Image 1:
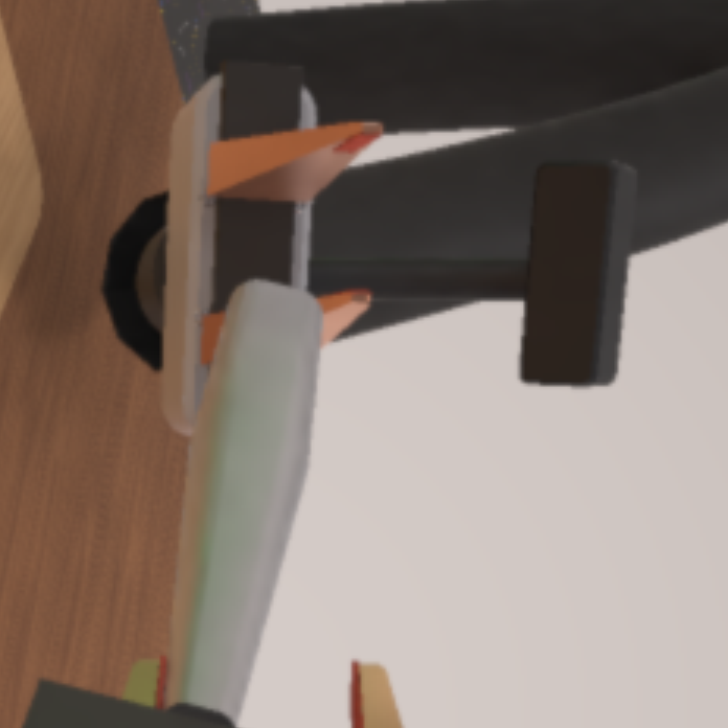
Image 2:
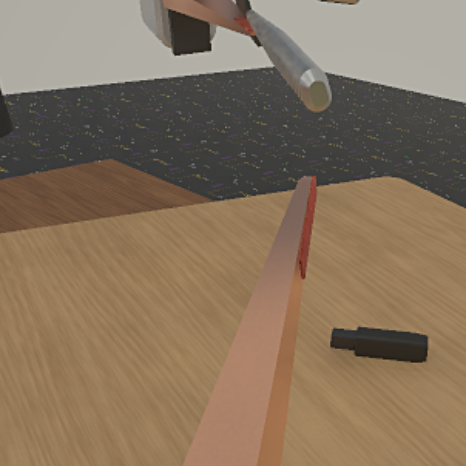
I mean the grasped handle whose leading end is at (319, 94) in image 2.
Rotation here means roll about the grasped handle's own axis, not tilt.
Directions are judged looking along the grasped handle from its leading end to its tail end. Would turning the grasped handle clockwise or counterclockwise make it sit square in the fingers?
Clockwise

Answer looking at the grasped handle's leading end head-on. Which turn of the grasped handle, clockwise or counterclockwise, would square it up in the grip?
Clockwise

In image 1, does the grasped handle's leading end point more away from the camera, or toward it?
Away

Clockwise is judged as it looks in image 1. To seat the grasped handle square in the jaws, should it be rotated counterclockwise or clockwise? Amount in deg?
Counterclockwise, 14°

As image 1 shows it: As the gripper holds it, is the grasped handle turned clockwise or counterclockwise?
Clockwise
